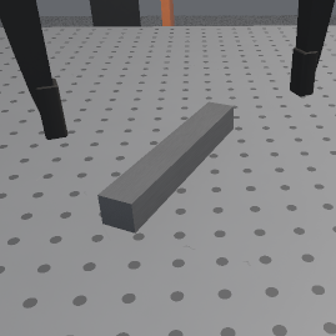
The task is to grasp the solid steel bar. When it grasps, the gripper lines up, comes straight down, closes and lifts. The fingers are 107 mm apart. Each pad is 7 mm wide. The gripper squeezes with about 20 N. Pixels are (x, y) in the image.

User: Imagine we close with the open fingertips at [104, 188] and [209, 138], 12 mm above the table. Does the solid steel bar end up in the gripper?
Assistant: No
